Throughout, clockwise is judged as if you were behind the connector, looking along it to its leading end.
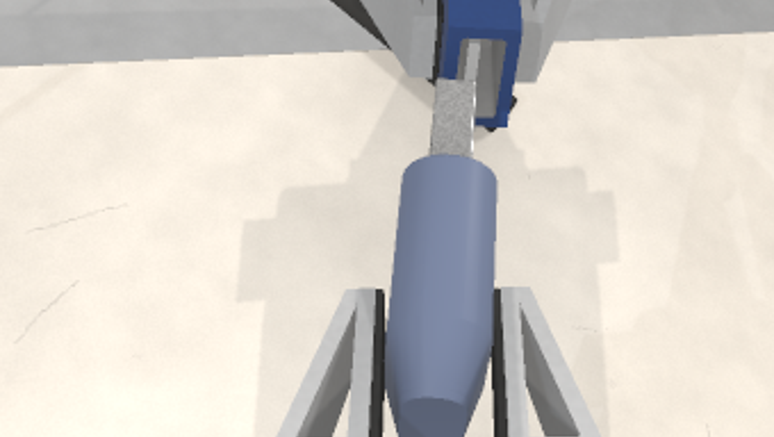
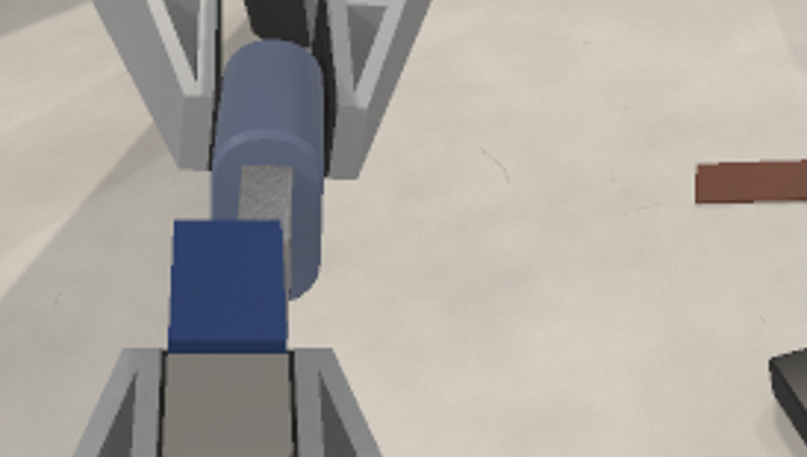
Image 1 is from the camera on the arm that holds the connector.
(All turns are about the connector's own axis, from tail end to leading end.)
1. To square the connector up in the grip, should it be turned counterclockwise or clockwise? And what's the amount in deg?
3.8° counterclockwise

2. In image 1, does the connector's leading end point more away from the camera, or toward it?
away

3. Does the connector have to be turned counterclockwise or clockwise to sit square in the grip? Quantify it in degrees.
3.8° counterclockwise
